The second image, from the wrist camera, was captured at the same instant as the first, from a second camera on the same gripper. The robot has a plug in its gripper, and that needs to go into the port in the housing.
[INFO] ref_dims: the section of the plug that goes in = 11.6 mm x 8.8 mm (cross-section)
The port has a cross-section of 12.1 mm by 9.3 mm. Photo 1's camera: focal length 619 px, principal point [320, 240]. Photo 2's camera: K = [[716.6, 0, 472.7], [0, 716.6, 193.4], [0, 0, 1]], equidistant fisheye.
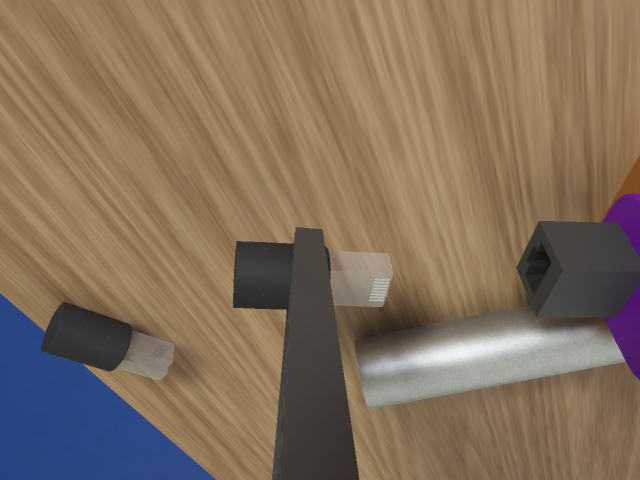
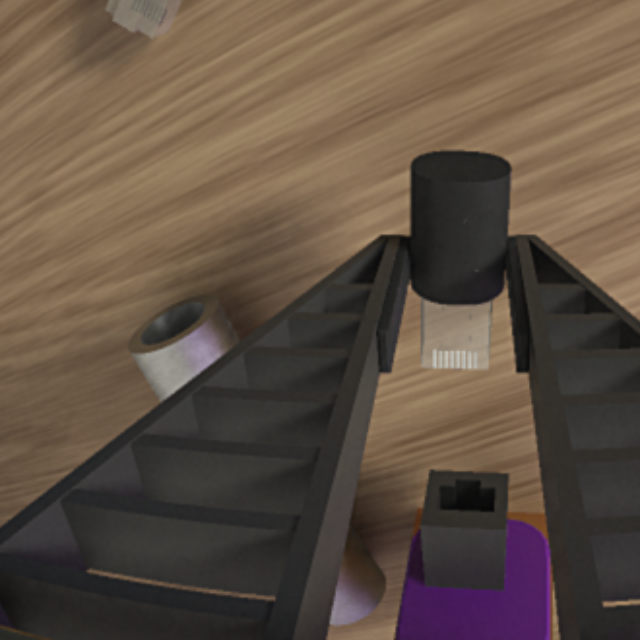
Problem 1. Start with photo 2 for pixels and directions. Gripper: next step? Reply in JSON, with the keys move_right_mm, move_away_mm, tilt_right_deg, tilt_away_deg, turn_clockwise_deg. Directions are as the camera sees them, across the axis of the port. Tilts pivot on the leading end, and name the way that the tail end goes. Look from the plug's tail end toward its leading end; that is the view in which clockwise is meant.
{"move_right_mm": 1.5, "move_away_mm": 3.1, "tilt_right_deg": -2, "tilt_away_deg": 0, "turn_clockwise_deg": 4}
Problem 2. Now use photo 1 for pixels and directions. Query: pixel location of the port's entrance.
[537, 269]
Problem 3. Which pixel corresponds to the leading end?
[386, 280]
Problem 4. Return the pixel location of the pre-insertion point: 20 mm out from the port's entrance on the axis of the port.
[461, 268]
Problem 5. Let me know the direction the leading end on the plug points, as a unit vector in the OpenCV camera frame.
[0.99, 0.05, 0.16]
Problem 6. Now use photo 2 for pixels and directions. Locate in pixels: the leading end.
[455, 358]
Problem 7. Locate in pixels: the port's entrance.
[466, 498]
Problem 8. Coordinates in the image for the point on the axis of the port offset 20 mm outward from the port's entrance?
[465, 429]
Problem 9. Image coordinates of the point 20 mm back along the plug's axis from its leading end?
[458, 258]
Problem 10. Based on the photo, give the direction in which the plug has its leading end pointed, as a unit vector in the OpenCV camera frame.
[-0.04, 0.92, 0.38]
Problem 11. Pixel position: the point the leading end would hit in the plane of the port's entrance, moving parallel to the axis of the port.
[459, 509]
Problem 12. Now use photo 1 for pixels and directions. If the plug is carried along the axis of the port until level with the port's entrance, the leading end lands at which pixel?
[540, 282]
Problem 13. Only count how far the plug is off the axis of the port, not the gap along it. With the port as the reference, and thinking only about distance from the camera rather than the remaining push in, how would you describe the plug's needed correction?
Further from the camera
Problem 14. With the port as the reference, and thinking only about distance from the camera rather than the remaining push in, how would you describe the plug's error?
Closer to the camera than the target
